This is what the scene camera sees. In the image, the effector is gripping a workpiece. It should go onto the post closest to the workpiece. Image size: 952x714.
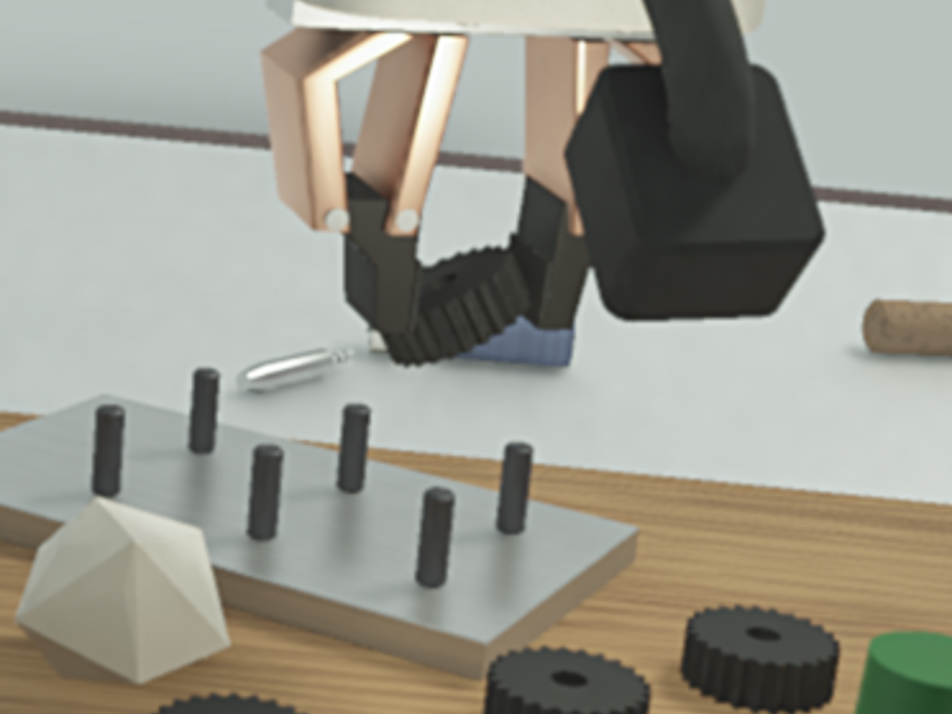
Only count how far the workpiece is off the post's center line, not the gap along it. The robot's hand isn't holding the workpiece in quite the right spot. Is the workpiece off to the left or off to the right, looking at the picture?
It's off to the right.

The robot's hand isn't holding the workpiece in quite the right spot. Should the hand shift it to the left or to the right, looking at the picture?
It should shift it to the left.

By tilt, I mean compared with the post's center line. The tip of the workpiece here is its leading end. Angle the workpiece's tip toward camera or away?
toward

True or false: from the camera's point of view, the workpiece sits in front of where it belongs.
True

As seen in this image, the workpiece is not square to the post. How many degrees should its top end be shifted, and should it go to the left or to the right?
29 degrees, to the right

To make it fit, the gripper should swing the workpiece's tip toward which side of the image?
Left
